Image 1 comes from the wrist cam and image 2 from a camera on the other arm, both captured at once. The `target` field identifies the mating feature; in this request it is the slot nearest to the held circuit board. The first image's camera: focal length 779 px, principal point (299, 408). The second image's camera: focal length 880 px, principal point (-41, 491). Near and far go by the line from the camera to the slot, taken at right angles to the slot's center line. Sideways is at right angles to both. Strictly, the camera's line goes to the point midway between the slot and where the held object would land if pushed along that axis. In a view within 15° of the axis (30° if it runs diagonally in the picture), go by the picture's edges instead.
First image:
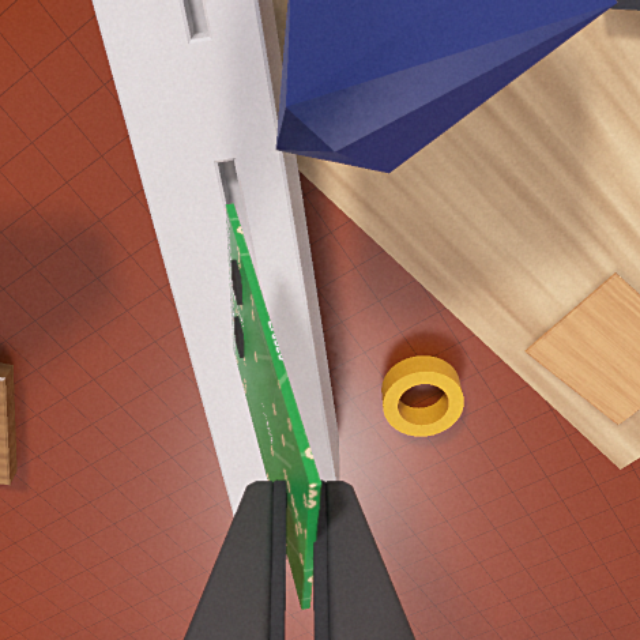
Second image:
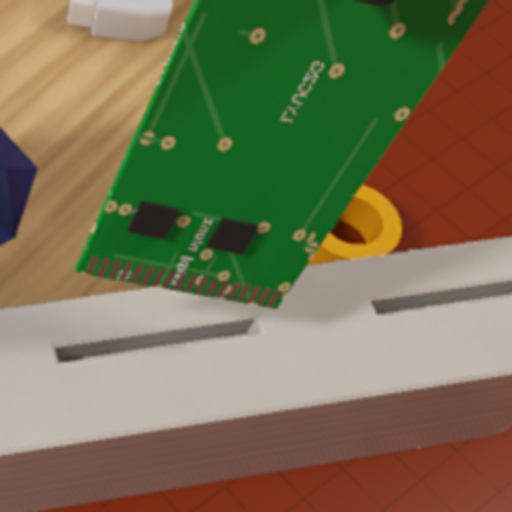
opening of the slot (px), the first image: (243, 251)
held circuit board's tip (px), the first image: (233, 282)
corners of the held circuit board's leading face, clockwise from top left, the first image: (225, 204), (233, 203), (239, 346), (232, 347)
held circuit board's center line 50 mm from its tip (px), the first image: (289, 482)
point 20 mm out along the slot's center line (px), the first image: (235, 294)
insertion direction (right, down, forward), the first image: [0.03, -0.59, 0.80]
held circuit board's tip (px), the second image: (178, 289)
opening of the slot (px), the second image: (159, 338)
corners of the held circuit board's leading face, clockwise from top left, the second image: (74, 268), (273, 304), (276, 310), (76, 274)
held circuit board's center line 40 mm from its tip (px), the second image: (308, 60)
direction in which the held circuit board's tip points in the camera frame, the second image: [-0.26, 0.61, 0.74]
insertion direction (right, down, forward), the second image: [-0.03, 0.39, 0.92]
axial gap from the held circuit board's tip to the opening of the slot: 16.3 mm
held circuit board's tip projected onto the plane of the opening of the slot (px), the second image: (155, 341)
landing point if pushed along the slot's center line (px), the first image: (240, 247)
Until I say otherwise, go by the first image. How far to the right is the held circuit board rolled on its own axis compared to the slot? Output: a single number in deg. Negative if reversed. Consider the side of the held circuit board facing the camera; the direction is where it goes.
9
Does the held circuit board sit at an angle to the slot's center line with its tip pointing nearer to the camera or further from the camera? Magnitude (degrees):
nearer, 11 degrees
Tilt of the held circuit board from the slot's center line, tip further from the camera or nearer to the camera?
nearer
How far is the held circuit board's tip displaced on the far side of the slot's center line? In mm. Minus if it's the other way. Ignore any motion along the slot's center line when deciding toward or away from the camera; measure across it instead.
-0.7
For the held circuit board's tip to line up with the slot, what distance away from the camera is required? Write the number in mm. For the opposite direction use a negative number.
0.7
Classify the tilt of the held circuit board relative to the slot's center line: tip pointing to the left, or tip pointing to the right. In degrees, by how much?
left, 18 degrees
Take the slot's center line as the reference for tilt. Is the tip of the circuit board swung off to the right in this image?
No.
